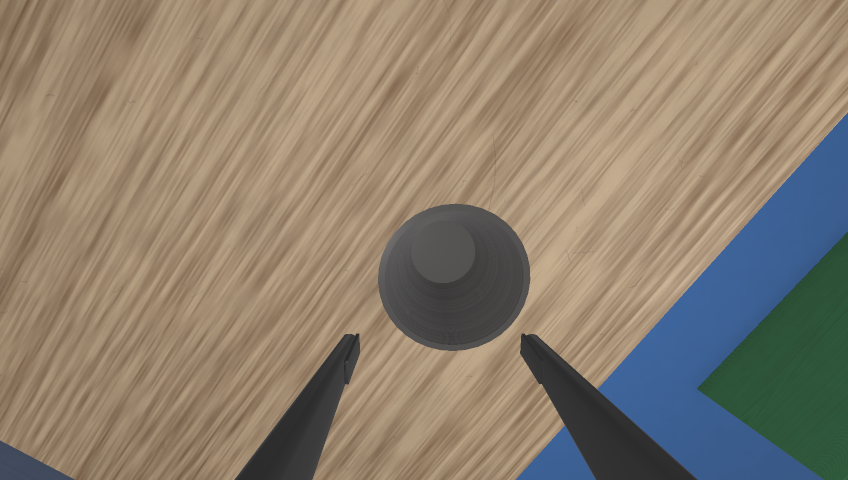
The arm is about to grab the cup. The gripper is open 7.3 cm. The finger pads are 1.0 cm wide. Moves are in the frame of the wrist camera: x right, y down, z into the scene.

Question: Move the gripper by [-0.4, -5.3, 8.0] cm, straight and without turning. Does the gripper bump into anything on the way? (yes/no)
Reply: yes

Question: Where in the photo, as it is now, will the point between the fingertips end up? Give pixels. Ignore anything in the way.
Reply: [428, 230]

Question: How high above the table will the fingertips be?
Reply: 1.1 cm

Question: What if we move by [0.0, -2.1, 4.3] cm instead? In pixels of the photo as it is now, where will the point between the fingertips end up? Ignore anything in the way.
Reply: [436, 282]

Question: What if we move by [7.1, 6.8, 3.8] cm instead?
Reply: [559, 436]

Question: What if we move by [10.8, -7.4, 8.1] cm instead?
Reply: [581, 202]

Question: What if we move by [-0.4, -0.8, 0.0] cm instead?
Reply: [431, 325]

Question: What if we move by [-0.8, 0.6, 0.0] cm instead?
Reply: [423, 355]

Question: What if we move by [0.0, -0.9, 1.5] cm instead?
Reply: [438, 314]

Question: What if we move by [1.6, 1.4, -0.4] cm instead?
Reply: [477, 378]

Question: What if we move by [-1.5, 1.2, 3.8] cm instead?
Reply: [411, 340]
